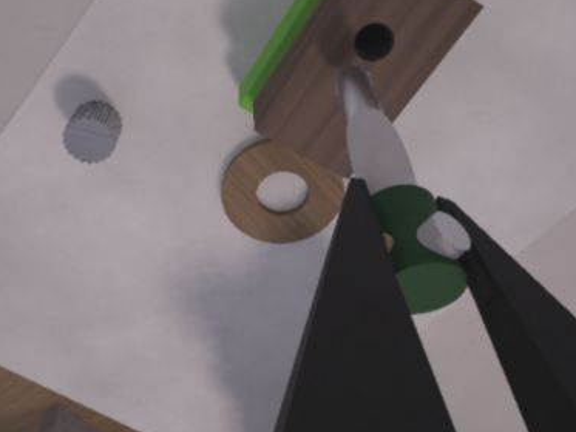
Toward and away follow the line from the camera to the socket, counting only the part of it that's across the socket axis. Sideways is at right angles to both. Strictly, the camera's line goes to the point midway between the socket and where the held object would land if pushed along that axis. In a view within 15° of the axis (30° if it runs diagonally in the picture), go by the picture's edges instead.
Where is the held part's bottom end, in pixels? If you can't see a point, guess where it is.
[351, 79]
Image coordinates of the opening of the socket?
[373, 42]
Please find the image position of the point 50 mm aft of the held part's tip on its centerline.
[390, 192]
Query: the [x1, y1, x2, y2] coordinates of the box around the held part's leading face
[334, 65, 368, 93]
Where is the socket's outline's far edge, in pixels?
[382, 57]
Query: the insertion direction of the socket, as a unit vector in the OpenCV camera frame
[-0.02, -0.45, 0.89]
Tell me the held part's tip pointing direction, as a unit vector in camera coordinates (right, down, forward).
[-0.06, -0.64, 0.76]
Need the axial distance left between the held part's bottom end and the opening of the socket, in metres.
0.0092 m
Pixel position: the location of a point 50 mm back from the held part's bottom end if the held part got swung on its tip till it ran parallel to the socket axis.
[388, 156]
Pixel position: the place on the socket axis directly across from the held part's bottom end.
[380, 51]
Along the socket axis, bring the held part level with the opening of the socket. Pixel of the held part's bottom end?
[346, 69]
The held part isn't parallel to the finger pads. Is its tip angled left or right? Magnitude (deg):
Left, 7°
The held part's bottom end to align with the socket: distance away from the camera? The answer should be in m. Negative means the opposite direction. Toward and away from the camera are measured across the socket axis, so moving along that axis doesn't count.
-0.0037
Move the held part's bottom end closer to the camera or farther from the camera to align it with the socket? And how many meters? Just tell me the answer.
Closer, 0.0037 m
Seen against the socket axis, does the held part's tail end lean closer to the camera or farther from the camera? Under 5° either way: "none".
Farther
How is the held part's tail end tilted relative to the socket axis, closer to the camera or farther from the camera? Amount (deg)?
Farther, 13°
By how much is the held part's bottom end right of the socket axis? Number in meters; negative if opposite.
-0.0121
